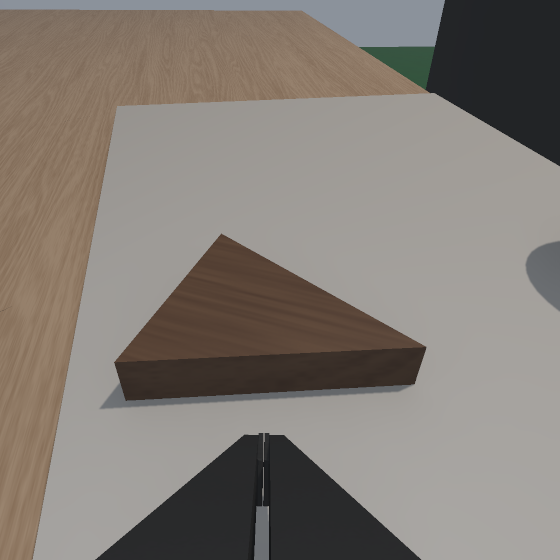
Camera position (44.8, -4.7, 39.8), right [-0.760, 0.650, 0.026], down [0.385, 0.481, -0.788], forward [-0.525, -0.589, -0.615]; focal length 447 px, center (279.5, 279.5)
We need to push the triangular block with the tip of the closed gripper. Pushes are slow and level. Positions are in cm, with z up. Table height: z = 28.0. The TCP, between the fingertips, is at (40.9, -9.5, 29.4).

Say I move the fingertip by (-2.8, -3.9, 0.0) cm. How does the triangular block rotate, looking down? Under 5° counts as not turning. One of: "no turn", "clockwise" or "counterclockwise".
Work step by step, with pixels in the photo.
The push goes from (263, 453) to (256, 322).
In the photo, it goes mostly up.
The center of mass is at (253, 324). Projected to the push's height, it's at (253, 313).
The push's line passes through the center of mass.
Pushing up, through the center of mass, slides it with almost no turn.
Answer: no turn
